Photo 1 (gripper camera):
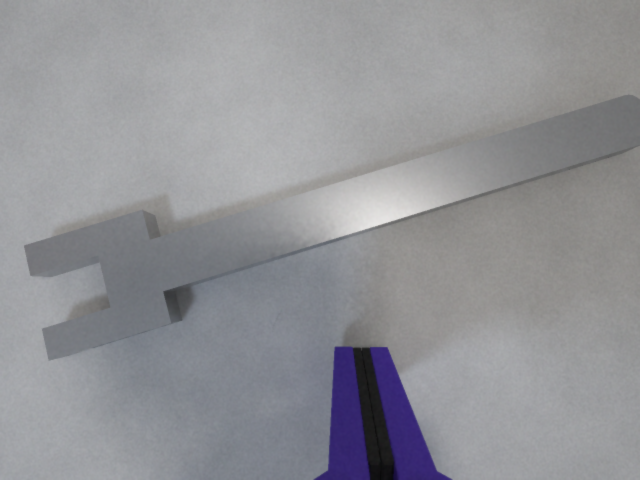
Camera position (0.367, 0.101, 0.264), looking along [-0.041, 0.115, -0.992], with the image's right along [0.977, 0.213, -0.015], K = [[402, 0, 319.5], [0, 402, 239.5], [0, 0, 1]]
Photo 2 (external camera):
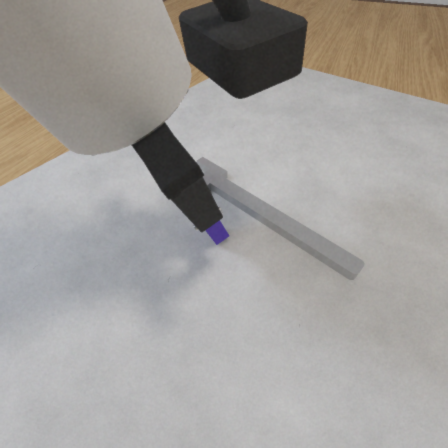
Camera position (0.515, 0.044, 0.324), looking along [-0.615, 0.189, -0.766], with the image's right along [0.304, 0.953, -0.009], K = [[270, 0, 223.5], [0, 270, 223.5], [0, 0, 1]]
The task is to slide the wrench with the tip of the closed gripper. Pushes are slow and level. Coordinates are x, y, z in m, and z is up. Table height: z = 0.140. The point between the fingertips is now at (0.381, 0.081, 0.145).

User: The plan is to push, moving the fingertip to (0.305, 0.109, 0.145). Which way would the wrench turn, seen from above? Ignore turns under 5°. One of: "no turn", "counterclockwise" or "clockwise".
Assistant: clockwise

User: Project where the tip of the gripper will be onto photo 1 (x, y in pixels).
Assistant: (133, 221)

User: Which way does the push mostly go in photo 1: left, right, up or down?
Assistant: left

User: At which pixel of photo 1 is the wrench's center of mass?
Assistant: (318, 218)
